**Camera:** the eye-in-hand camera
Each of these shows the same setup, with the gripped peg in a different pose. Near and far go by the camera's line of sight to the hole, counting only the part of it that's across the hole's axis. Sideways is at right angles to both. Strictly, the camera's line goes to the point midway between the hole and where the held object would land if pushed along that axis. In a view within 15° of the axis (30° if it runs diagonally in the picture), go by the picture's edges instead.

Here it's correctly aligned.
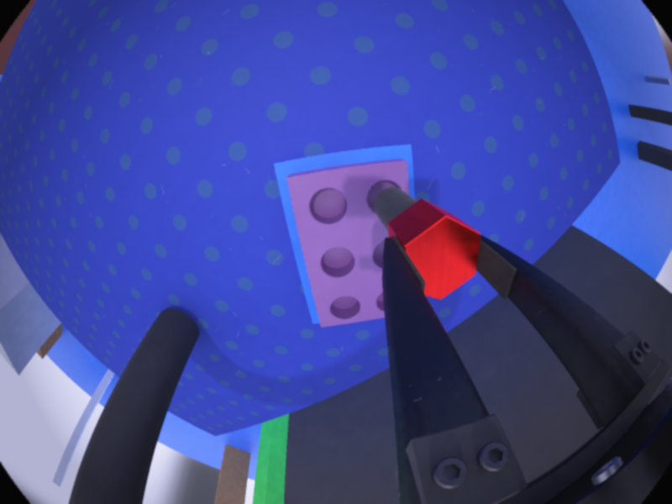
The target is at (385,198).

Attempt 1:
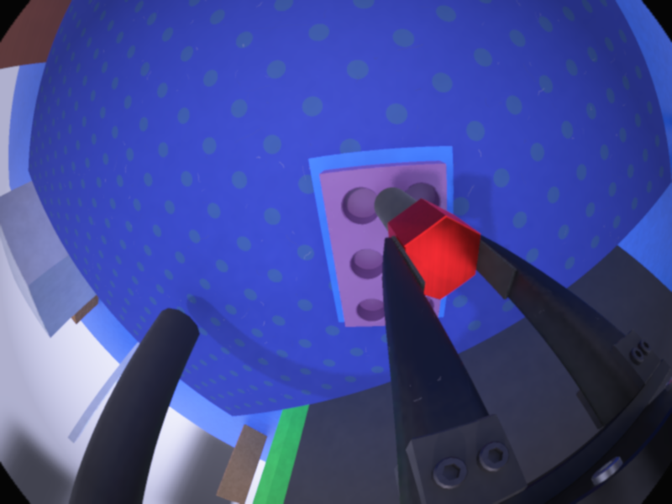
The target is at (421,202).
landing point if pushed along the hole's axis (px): (391,202)
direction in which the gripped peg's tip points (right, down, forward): [-0.05, -0.44, 0.90]

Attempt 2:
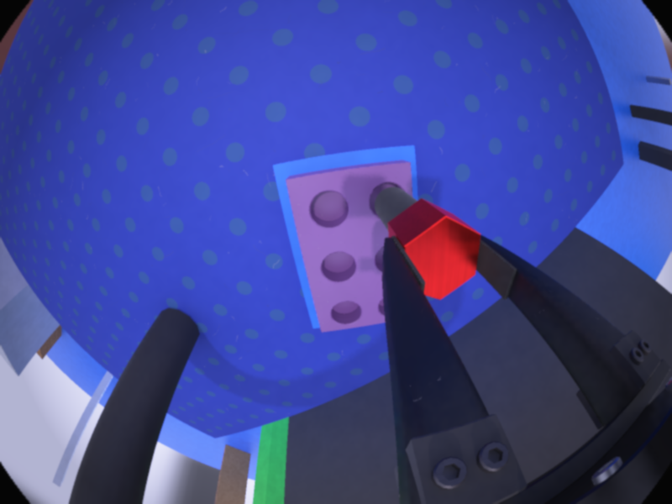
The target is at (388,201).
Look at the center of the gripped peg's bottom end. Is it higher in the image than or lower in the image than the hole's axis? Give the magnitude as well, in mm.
0.9 mm higher
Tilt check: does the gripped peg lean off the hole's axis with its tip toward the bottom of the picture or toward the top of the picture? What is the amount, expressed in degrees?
0 degrees
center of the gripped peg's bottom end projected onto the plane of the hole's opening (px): (388,200)
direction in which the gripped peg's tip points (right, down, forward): [-0.05, -0.44, 0.89]

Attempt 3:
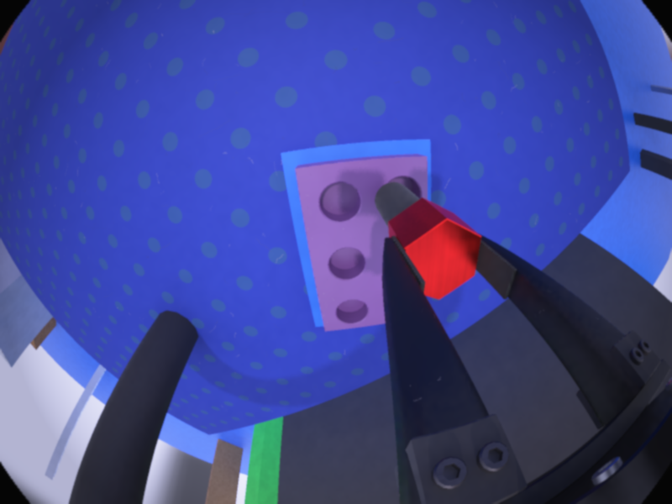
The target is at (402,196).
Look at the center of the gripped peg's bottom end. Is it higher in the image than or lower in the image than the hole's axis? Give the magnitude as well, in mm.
2.5 mm lower
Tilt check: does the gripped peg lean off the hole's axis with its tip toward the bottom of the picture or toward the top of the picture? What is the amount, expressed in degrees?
2 degrees up
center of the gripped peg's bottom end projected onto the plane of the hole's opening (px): (392,199)
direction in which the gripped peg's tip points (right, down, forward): [-0.05, -0.49, 0.87]

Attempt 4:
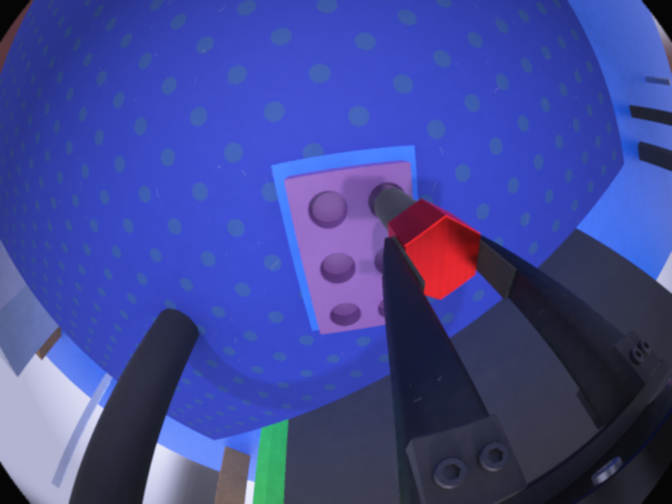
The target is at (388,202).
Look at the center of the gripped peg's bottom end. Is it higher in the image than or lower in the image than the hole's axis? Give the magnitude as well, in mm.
0.2 mm lower
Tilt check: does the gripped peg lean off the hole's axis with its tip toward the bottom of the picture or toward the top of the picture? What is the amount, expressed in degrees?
0 degrees
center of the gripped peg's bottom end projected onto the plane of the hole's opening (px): (388,202)
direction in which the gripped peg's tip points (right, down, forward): [-0.05, -0.44, 0.90]
